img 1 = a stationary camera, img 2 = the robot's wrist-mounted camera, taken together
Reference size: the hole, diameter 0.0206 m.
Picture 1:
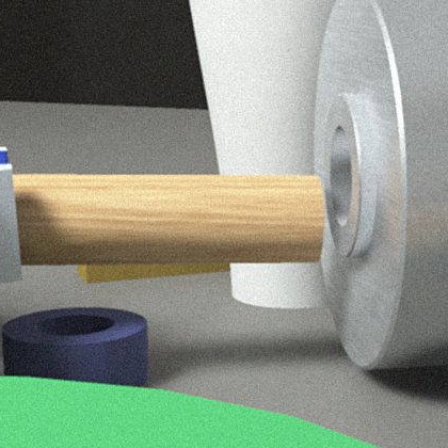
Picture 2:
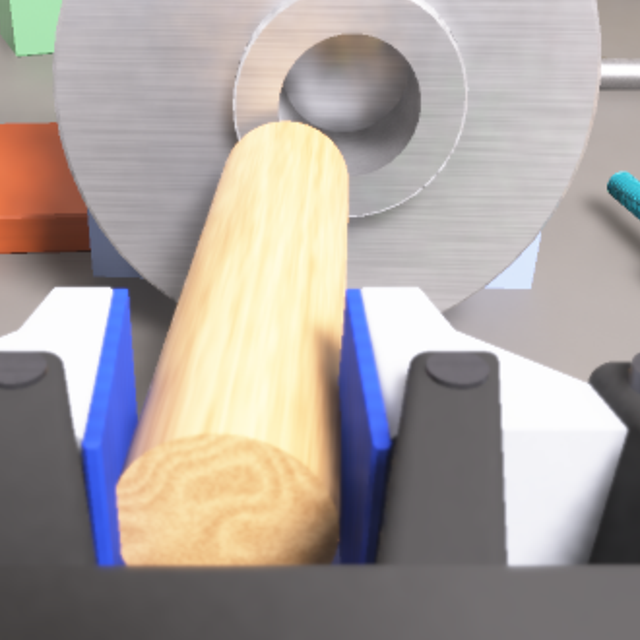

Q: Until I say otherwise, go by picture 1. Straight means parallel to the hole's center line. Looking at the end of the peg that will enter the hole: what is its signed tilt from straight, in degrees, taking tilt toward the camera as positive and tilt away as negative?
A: 2°

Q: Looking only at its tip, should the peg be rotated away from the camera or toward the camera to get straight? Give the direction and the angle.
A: Away from the camera, 2°
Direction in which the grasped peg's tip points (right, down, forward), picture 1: [0.98, -0.01, 0.18]

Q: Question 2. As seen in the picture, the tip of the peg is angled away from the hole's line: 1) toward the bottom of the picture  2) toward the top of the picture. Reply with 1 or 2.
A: 1

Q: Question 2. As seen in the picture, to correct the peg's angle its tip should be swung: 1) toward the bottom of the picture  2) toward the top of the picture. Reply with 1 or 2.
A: 2
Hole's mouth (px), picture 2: (349, 108)
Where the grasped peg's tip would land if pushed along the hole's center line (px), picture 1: (331, 218)
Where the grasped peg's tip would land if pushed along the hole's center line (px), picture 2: (285, 177)
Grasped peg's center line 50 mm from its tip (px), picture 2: (256, 343)

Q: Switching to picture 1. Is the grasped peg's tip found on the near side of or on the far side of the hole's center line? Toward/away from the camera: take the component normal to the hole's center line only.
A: Far side
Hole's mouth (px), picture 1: (340, 176)
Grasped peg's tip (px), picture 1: (316, 219)
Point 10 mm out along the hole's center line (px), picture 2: (351, 130)
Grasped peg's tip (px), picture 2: (285, 184)
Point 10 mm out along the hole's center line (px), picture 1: (292, 177)

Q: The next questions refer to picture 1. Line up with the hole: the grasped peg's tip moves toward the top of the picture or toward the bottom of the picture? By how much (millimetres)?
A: Up, 9 mm
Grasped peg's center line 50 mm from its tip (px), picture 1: (79, 220)

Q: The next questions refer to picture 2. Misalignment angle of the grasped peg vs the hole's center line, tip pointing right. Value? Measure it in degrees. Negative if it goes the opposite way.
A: 2

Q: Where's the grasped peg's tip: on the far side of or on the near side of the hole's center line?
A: Far side

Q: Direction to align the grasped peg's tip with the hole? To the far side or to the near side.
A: Near side
